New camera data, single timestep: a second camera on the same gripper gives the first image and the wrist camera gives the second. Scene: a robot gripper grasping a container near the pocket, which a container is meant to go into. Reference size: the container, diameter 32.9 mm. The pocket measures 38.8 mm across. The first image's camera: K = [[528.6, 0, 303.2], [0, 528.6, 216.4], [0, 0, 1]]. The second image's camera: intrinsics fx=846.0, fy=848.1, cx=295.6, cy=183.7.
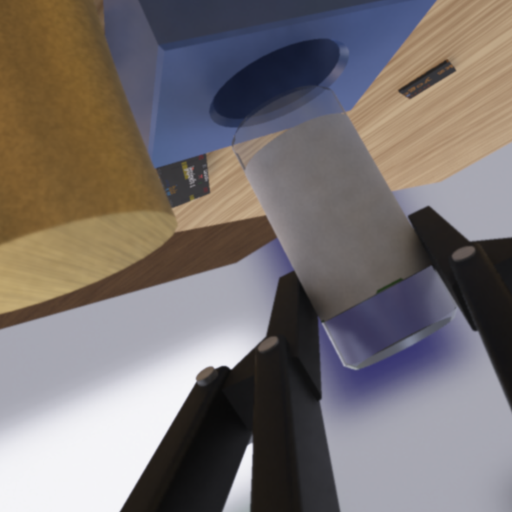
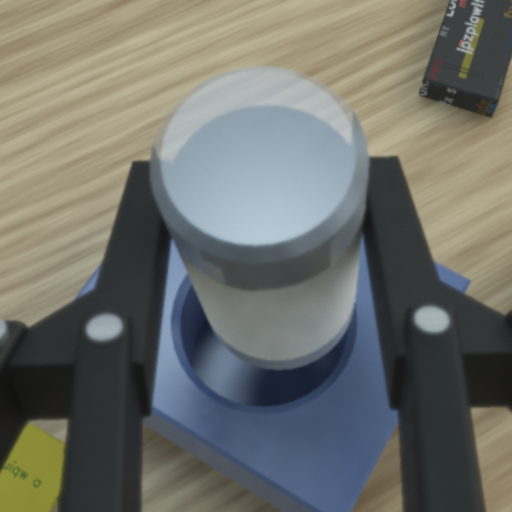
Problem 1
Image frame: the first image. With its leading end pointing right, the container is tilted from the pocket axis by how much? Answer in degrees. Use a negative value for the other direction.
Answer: -3
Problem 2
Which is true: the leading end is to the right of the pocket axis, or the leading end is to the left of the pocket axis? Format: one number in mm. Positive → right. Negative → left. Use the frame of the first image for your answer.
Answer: -3.5
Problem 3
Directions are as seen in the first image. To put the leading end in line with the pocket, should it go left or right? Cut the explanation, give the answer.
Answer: Right
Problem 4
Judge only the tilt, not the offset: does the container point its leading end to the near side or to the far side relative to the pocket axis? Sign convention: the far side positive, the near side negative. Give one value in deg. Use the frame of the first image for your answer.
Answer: 2
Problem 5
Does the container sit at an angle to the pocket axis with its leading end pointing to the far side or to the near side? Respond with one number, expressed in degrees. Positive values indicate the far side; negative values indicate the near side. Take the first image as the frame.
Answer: 2
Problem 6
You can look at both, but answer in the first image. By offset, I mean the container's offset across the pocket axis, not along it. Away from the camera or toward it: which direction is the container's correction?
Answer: Toward the camera.
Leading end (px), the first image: (281, 117)
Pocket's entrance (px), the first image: (280, 87)
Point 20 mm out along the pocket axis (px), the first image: (310, 149)
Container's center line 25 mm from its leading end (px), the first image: (322, 192)
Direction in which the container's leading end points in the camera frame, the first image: [-0.46, -0.87, 0.20]
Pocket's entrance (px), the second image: (264, 319)
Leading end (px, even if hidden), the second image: (280, 298)
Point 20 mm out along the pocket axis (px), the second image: (263, 289)
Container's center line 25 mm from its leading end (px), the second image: (274, 259)
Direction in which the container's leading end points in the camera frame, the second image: [0.03, 0.43, 0.90]
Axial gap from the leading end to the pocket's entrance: 7.0 mm
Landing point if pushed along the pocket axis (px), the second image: (280, 308)
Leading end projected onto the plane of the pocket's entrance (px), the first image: (271, 96)
